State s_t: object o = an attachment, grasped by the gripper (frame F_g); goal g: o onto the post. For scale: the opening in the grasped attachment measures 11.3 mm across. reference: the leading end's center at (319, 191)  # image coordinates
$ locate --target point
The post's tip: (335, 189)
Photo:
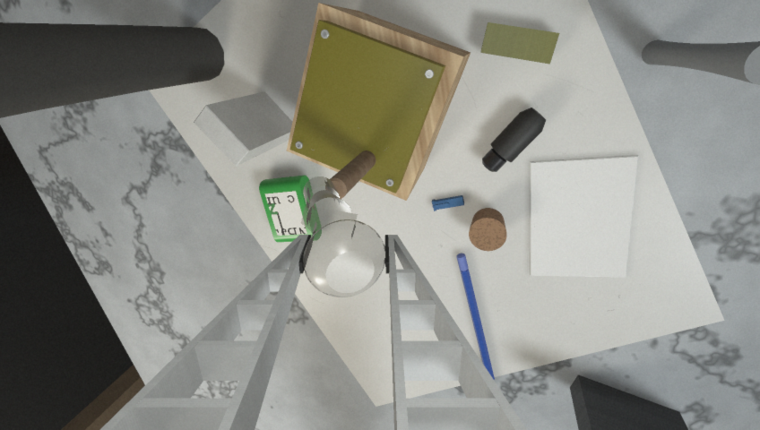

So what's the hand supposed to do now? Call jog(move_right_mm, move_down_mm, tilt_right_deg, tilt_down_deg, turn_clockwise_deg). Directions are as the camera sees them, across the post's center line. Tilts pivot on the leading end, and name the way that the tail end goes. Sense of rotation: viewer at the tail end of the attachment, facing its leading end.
jog(6.5, -0.1, -31, -2, 0)

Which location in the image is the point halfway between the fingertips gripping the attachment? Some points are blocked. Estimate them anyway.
(348, 239)

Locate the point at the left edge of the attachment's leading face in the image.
(303, 192)

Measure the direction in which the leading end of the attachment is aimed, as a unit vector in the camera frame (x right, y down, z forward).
[-0.27, -0.42, 0.87]

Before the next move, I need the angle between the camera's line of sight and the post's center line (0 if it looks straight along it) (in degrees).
29 degrees

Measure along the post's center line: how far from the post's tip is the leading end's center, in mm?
4 mm

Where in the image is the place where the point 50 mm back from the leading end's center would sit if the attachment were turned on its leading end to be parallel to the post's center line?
(264, 238)

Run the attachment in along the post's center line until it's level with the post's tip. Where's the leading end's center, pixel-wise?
(322, 188)

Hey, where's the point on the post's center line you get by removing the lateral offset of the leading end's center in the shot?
(332, 192)
